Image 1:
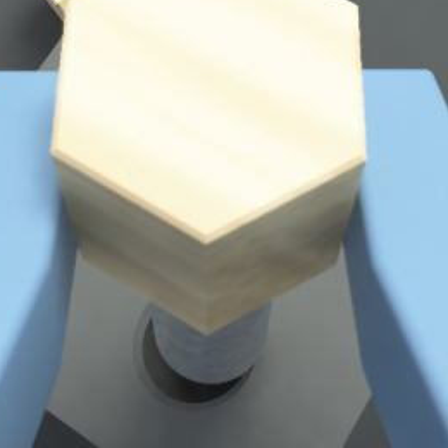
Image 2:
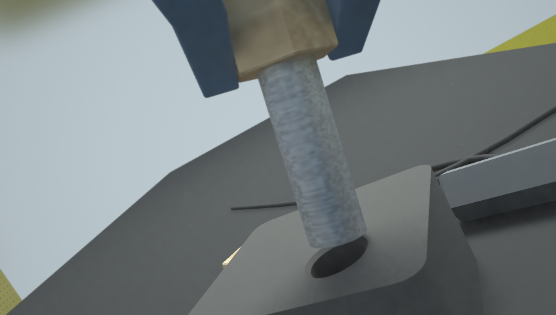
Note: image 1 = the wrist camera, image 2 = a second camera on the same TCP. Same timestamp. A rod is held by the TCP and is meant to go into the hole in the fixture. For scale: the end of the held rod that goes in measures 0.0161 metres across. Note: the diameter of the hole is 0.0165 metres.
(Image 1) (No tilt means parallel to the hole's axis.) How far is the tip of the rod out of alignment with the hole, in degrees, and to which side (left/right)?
12 degrees, left
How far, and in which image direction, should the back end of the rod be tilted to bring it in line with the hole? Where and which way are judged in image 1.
12° to the left
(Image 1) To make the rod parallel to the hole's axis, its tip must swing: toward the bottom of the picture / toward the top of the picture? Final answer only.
Up
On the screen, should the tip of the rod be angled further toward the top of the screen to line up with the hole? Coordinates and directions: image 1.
Yes
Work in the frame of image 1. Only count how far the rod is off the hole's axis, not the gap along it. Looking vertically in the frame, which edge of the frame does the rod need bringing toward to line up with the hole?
The bottom edge
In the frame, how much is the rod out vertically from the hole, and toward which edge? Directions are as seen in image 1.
1 mm, toward the top edge
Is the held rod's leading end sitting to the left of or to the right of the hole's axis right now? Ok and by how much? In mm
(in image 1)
Right, 3 mm
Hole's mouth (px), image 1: [194, 343]
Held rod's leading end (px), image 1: [210, 325]
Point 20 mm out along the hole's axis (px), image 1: [160, 311]
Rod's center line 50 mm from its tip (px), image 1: [210, 187]
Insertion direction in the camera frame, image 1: [0.22, 0.46, 0.86]
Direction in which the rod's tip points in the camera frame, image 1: [0.01, 0.52, 0.86]
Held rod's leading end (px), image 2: [337, 236]
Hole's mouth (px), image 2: [335, 255]
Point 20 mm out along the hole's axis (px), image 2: [300, 192]
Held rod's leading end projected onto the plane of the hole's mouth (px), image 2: [344, 247]
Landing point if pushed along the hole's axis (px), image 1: [216, 331]
